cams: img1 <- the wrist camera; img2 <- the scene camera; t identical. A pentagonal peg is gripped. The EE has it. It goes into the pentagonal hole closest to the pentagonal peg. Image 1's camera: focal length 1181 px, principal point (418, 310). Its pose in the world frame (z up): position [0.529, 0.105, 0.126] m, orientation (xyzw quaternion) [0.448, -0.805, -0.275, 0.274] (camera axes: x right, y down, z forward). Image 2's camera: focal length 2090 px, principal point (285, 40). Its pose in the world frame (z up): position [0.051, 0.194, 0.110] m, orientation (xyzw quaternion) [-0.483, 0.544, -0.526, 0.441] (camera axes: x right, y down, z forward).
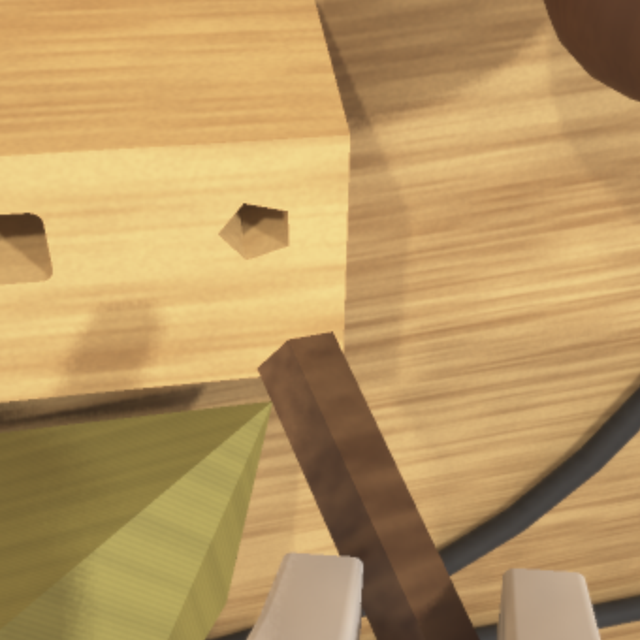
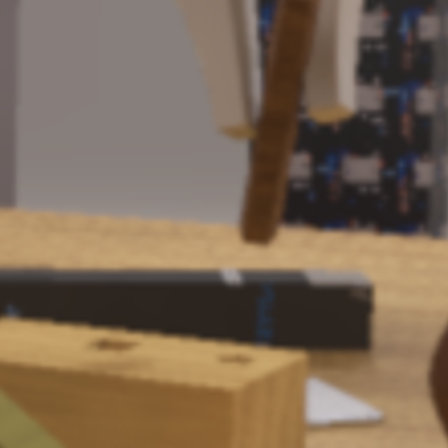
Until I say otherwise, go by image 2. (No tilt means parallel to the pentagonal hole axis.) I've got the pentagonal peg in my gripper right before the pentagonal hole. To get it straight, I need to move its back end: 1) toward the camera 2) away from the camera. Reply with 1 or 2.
2
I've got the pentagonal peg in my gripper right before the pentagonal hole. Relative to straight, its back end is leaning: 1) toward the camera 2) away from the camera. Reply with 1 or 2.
1
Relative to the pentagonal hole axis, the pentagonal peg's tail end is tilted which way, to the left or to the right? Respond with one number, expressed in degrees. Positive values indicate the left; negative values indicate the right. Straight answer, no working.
-7
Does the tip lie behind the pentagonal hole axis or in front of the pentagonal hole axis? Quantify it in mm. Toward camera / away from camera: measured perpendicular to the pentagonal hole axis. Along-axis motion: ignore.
behind, 3.4 mm
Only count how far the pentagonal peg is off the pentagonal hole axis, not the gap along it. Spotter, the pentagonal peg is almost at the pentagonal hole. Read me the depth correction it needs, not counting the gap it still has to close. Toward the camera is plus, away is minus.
+3.4 mm
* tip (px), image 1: (297, 354)
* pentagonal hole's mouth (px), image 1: (257, 231)
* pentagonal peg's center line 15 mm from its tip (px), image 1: (361, 493)
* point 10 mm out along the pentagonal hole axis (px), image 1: (266, 292)
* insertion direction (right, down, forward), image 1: [-0.19, -0.69, 0.70]
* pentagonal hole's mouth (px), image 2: (236, 359)
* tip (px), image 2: (256, 236)
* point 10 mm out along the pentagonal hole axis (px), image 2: (237, 308)
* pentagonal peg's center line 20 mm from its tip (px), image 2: (272, 148)
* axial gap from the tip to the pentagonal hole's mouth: 23.7 mm
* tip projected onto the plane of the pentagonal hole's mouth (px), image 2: (253, 356)
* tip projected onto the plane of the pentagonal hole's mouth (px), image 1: (271, 199)
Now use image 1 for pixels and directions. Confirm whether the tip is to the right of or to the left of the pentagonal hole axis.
right
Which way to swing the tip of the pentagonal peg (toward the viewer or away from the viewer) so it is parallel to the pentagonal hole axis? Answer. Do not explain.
away
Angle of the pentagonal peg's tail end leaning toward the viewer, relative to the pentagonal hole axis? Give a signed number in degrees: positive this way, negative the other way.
-20
